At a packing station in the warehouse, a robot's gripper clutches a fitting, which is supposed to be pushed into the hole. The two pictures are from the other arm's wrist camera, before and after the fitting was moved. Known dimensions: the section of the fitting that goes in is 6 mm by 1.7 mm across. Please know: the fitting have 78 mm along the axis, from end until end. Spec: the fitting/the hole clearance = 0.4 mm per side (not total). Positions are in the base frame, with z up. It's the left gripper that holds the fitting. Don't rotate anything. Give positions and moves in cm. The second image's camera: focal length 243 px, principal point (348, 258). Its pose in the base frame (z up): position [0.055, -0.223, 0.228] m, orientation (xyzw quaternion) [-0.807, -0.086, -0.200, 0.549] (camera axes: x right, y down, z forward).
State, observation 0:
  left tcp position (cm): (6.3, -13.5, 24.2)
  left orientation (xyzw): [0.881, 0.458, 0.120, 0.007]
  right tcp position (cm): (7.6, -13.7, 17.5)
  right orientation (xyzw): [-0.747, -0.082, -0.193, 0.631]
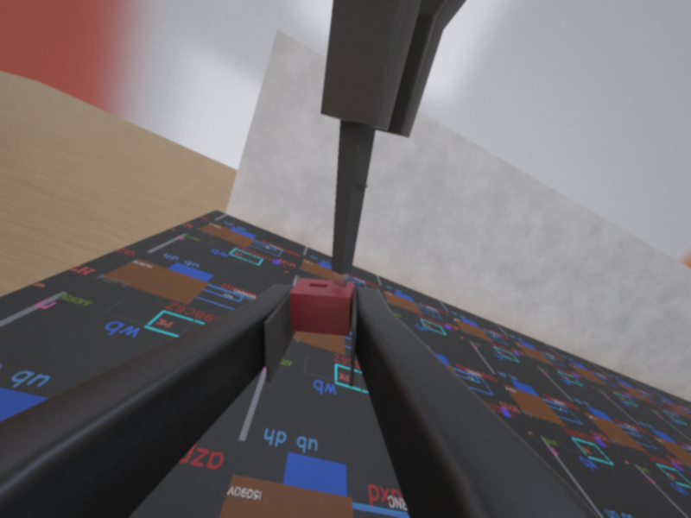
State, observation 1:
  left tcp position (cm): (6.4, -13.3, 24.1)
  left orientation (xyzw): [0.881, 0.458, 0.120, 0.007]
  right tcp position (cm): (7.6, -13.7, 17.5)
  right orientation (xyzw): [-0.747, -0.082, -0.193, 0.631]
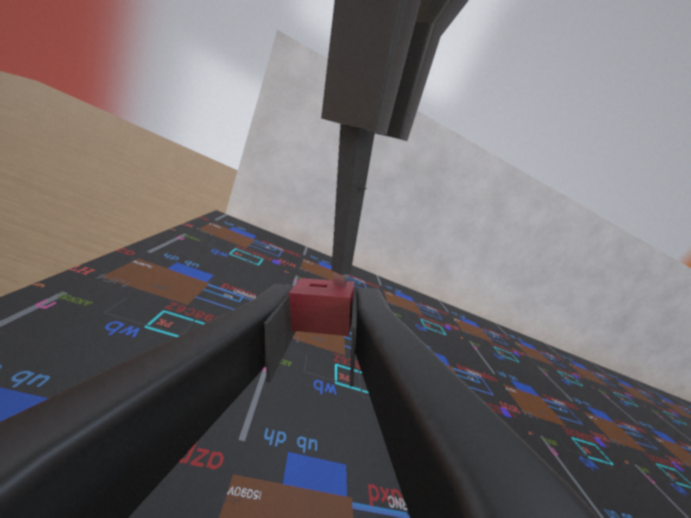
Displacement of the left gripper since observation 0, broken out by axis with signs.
(0.1, 0.2, -0.1)
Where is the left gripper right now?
(6.4, -13.3, 24.1)
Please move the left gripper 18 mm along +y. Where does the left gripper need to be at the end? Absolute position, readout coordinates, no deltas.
(6.4, -11.5, 24.1)
